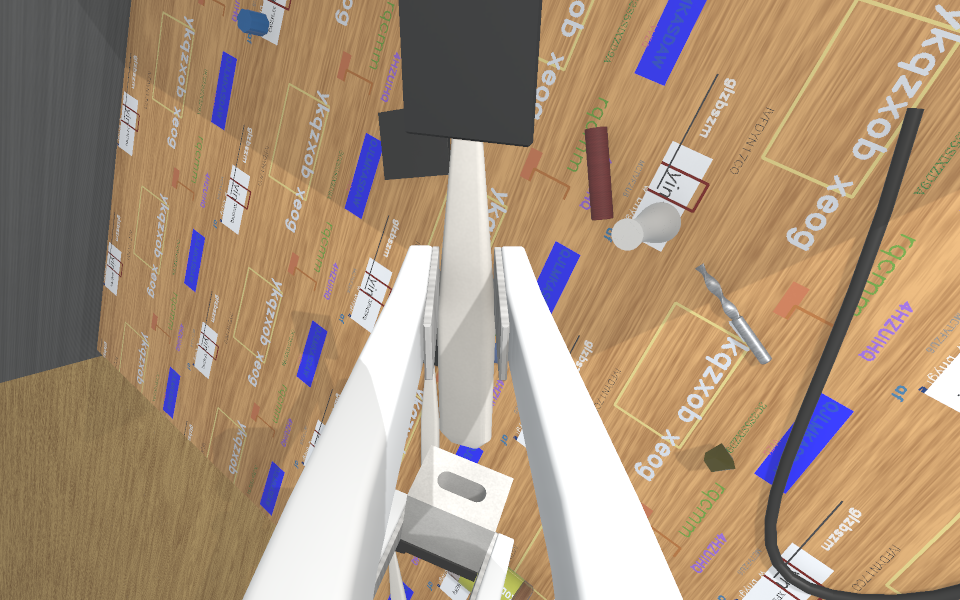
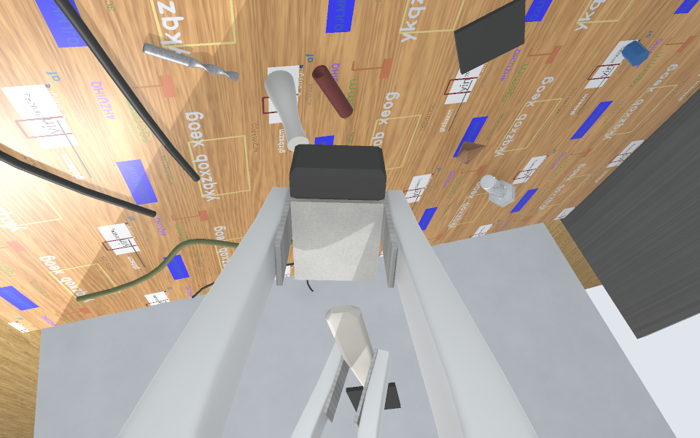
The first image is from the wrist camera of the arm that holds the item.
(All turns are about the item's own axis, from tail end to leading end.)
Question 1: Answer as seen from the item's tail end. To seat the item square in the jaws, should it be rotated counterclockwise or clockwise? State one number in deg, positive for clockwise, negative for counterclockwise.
-21
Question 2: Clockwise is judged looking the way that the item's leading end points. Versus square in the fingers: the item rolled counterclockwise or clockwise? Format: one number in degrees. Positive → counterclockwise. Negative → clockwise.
-21
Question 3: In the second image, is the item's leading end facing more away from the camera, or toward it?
Toward
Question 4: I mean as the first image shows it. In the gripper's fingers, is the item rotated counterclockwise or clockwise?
Clockwise
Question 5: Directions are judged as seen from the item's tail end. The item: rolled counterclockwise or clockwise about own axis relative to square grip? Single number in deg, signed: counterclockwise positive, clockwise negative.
-21
